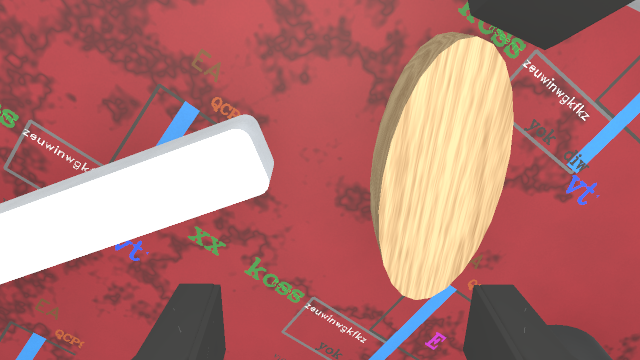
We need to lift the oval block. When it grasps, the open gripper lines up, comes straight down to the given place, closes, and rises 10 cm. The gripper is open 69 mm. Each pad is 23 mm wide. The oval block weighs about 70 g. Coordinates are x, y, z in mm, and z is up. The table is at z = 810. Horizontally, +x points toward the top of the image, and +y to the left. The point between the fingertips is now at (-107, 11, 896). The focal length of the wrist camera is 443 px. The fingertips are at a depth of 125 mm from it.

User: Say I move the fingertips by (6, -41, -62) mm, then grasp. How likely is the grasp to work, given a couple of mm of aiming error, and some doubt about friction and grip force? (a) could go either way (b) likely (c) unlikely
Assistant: b

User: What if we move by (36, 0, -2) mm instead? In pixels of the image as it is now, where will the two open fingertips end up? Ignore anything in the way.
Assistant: (214, 197) and (481, 199)

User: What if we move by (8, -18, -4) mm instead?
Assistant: (286, 284) and (528, 285)
